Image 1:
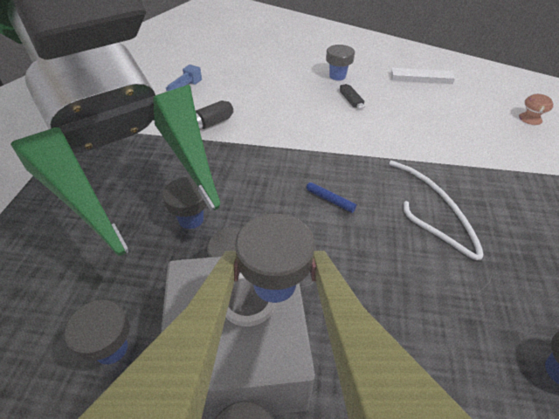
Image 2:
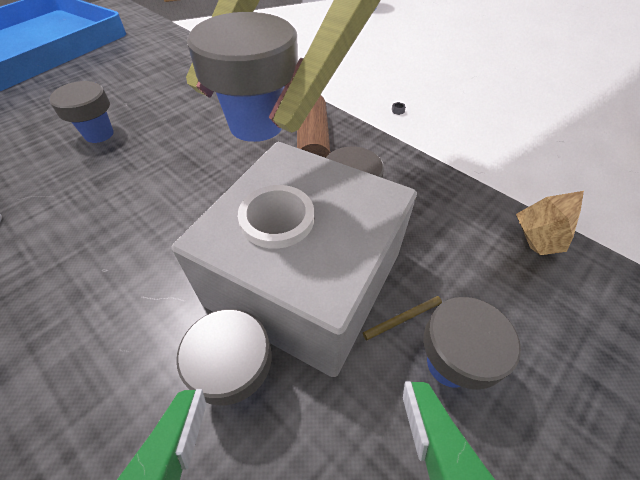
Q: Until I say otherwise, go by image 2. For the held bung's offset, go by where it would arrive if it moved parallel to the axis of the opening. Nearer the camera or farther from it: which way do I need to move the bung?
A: Nearer the camera.

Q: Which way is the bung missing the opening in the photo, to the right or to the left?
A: It's missing it to the left.

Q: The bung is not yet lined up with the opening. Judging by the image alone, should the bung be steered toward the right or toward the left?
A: Toward the right
